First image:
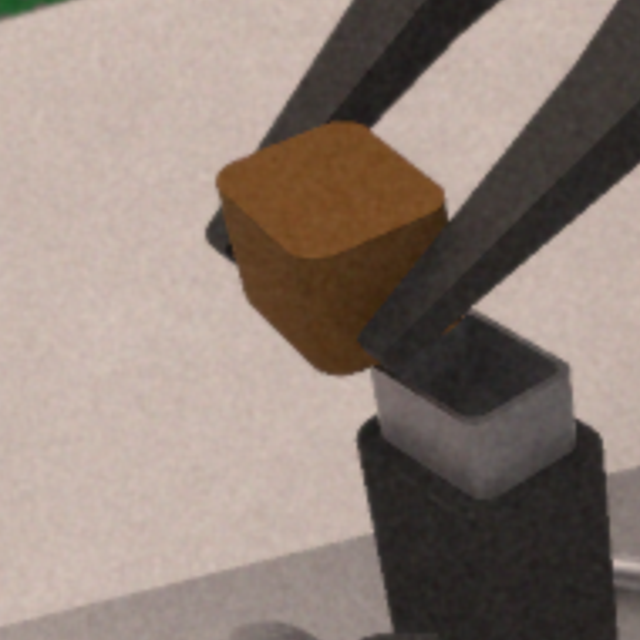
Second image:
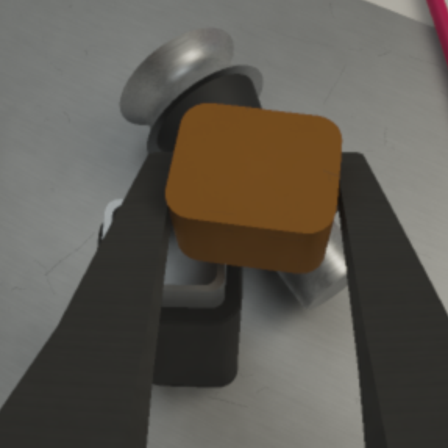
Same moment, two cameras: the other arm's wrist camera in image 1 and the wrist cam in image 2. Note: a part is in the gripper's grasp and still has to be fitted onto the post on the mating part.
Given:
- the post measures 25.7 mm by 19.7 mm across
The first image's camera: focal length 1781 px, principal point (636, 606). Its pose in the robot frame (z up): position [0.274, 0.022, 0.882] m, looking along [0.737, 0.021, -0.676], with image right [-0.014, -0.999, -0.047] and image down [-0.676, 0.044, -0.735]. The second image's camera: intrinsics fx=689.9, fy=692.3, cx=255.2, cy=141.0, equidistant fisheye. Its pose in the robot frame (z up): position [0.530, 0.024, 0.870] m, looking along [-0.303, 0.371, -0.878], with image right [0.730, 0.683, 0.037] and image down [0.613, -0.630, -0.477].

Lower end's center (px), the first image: (353, 304)
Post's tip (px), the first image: (468, 363)
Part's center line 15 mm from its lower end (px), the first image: (335, 217)
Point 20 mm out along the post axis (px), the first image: (451, 242)
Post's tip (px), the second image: (163, 244)
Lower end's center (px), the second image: (255, 213)
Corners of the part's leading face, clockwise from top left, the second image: (194, 153), (333, 170), (323, 277), (172, 257)
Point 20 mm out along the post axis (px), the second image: (153, 205)
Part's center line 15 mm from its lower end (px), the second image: (255, 178)
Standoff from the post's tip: 4.4 mm
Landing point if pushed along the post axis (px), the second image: (255, 221)
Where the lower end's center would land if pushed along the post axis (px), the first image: (357, 329)
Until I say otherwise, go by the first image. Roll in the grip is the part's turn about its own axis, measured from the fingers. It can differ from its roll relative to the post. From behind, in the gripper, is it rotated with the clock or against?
with
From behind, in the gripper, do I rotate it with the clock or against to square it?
against
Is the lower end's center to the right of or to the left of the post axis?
Left
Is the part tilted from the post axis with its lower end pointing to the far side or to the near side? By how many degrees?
3° to the far side
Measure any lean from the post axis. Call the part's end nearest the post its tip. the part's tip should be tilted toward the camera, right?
yes
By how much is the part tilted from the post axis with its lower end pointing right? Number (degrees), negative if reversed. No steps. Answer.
+1
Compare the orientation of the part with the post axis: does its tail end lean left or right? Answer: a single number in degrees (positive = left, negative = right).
+1
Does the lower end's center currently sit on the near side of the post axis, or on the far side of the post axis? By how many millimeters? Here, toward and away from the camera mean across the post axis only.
12.8 mm to the far side
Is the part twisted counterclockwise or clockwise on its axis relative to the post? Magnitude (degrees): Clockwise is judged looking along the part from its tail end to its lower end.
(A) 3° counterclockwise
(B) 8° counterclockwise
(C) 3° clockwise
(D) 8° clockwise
D
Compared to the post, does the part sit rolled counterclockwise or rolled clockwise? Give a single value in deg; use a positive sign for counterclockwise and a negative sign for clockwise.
-8
